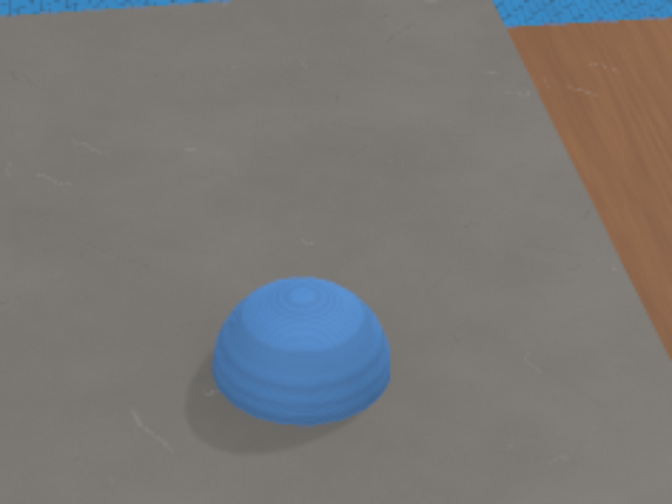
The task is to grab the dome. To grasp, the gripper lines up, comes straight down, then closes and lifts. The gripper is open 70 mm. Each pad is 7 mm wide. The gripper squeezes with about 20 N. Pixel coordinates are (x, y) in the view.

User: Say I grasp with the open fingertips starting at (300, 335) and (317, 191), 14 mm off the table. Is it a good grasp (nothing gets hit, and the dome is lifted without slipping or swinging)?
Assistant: No.
